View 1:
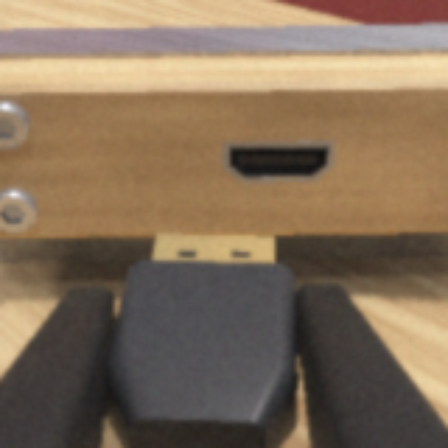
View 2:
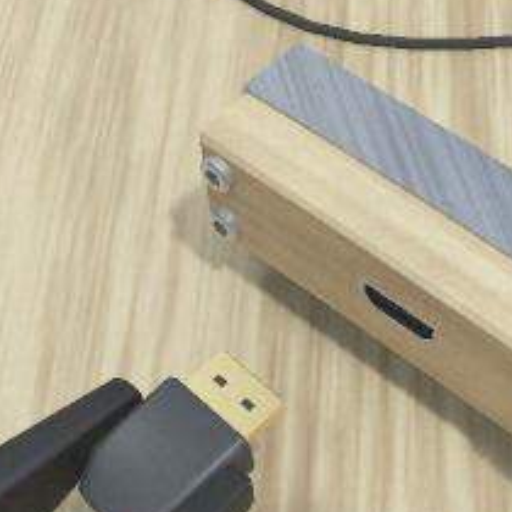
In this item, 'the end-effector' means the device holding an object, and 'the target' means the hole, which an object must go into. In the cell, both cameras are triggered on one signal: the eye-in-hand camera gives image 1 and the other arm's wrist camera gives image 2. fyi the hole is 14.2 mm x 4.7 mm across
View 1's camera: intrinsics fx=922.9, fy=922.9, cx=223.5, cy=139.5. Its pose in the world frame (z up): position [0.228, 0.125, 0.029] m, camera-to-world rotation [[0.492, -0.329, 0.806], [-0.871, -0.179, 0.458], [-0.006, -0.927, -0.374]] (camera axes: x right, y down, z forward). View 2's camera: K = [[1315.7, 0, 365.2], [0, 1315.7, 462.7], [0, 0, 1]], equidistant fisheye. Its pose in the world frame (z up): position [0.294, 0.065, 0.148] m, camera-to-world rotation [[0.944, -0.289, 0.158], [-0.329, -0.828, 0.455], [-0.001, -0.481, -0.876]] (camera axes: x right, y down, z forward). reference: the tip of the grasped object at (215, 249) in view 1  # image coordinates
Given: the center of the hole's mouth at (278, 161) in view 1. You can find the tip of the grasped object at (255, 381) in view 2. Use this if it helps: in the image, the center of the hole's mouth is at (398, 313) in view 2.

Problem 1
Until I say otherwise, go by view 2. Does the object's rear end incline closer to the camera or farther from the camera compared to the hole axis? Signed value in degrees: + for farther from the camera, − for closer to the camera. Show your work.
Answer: If it were straight, the object would be seen about 69° from end-on
It's seen about 76° from end-on
Its rear end leans 76 - 69 = 7° farther from the camera, so its leading end points closer to the camera
Answer: 7
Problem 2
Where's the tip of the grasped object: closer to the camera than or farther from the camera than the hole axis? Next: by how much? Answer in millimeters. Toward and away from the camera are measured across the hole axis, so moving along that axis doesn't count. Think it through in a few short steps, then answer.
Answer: View 2: leading end at (255, 381), hole at (398, 313)
View 1: leading end at (215, 249), hole at (278, 161)
Let g be the gap along the axis, d the offset away from view 2's camera, and s the offset downward in view 2
s ≈ -7.9 mm
In view 2 it looks 23.2 mm out along the axis: 0.89 g + 0.46 d + 0.01 s = 23.2
In view 1 it looks -9.4 mm across the axis (right is positive): -0.58 d + 0.82 s = -9.4
Solving: g = 23.6 mm, d = 5.0 mm
Answer: farther, 5.0 mm
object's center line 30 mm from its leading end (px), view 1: (198, 433)
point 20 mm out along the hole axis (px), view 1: (290, 225)
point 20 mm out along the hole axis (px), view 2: (315, 395)
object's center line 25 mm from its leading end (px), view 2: (138, 489)
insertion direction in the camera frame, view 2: [0.65, -0.67, 0.37]
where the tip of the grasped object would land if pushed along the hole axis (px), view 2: (354, 288)
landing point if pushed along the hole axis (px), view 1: (214, 170)
